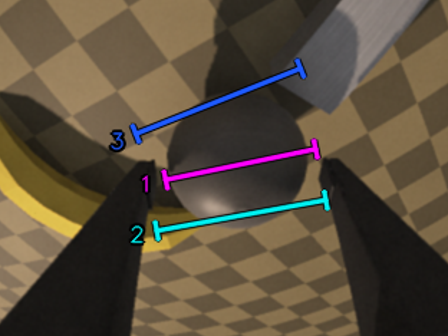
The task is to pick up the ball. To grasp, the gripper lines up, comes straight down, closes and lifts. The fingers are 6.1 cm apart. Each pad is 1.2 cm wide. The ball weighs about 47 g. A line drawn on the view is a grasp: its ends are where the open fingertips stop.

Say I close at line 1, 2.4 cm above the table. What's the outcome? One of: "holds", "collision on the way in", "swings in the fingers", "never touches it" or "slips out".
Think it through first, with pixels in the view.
Open fingertips: [165, 179] and [315, 149]
Way in: clear.
The fingers overlap it by 2.9 cm from their tips.
Width at the pads: 5.2 cm
Once gripped, the pads press on it head-on.
Weight: about 47 g
Center of mass: [237, 160], 0.6 cm horizontally from the middle of where it's gripped
The pads can hold that.
Answer: holds
